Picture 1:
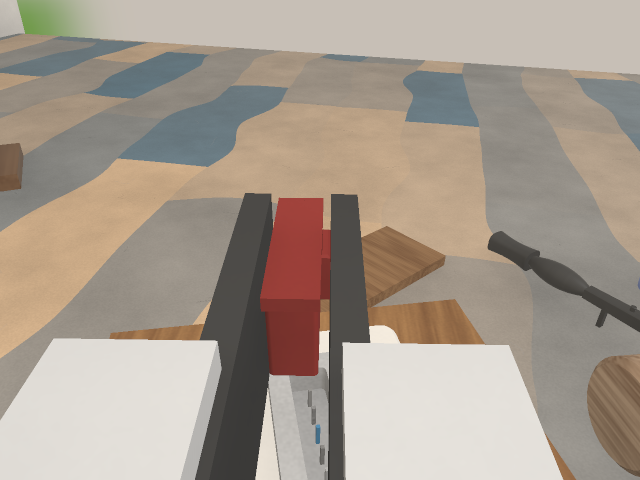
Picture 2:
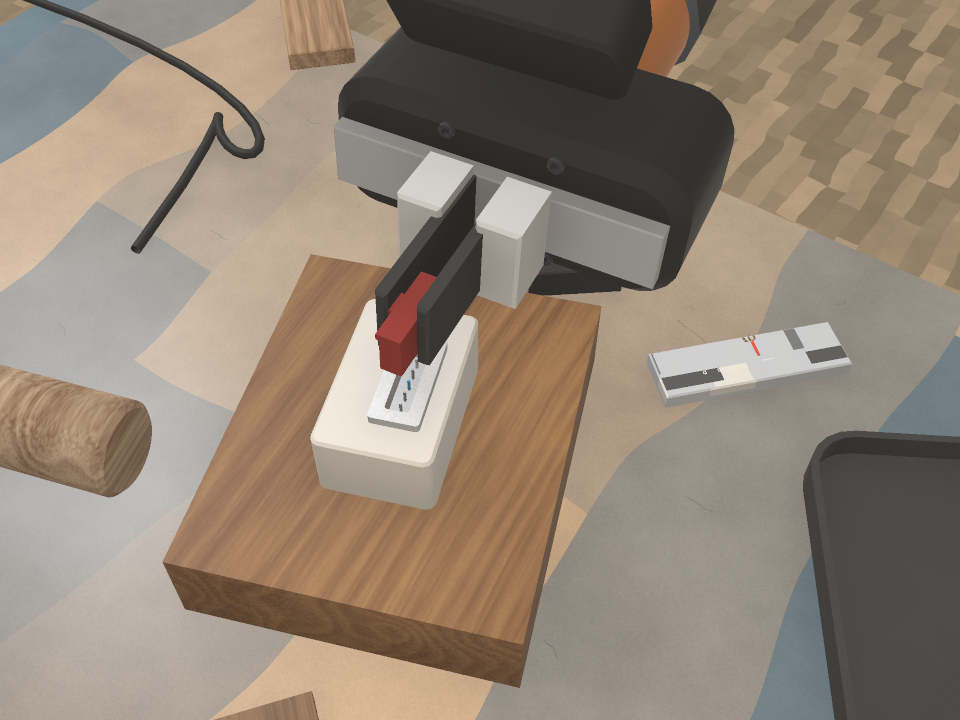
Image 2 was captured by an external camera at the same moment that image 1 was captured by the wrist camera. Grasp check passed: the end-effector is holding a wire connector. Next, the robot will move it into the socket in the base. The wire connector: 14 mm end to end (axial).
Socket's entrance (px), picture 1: (318, 420)
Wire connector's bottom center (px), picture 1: (298, 318)
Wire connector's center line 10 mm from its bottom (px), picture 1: (297, 266)
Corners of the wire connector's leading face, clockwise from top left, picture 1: (283, 271), (321, 272), (318, 377), (269, 376)
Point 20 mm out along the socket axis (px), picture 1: (321, 330)
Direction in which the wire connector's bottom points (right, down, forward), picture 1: [0.00, 0.84, 0.55]
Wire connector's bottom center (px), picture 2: (411, 342)
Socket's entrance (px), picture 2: (408, 377)
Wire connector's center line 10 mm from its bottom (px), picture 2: (411, 317)
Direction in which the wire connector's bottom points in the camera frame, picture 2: [-0.04, 0.65, 0.76]
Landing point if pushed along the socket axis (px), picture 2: (415, 388)
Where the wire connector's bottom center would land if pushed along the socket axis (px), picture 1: (298, 407)
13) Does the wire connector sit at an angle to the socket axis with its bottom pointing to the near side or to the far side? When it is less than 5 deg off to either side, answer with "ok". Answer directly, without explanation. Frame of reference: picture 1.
ok
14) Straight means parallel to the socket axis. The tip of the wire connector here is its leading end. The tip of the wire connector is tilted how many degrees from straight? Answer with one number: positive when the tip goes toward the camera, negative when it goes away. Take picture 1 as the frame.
-2°
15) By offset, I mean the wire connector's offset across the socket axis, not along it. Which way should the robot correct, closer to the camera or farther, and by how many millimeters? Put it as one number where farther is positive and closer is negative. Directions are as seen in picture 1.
-2.8 mm
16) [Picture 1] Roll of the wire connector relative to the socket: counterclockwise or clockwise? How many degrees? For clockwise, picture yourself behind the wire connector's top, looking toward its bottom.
Clockwise, 12 deg
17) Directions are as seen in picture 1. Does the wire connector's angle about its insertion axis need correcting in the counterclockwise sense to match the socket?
Yes.
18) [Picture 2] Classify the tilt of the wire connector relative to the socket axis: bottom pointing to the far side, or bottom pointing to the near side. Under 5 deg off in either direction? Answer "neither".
neither
